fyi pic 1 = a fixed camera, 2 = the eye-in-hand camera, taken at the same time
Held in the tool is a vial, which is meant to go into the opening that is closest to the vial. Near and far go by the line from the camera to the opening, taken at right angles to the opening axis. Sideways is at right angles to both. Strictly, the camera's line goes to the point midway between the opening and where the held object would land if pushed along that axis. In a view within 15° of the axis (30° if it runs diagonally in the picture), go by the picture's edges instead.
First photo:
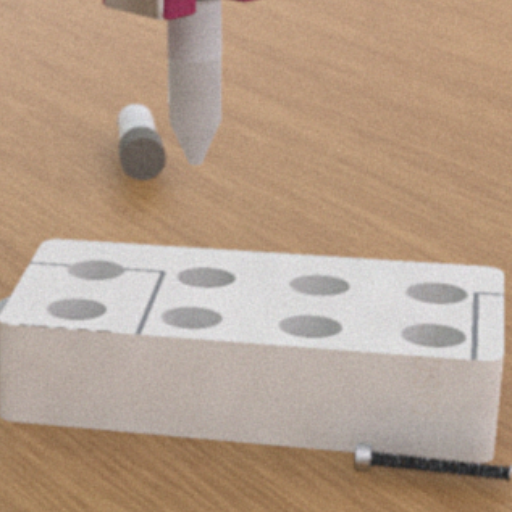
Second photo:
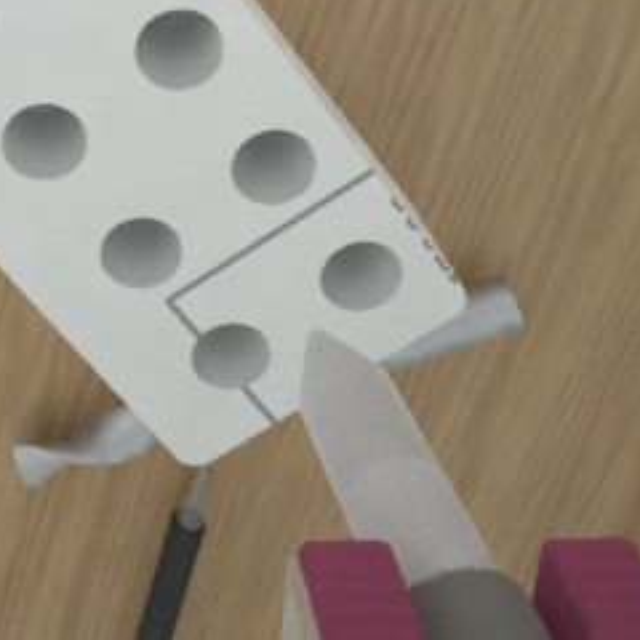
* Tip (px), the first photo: (195, 163)
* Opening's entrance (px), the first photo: (191, 317)
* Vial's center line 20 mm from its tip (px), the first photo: (194, 77)
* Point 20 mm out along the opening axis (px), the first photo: (194, 235)
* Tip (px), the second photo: (316, 337)
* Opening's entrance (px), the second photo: (273, 167)
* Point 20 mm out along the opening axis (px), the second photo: (306, 243)
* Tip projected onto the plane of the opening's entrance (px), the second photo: (257, 184)
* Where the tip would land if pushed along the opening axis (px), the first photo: (190, 311)
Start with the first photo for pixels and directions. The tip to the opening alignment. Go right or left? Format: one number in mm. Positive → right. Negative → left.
0.4
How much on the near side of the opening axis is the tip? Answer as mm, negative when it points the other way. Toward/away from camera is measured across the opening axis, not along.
-3.9
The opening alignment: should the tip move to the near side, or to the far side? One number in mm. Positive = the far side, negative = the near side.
-3.9
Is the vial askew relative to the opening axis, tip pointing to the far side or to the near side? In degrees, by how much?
3 deg to the far side
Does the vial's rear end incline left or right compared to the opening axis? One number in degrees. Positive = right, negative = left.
-2
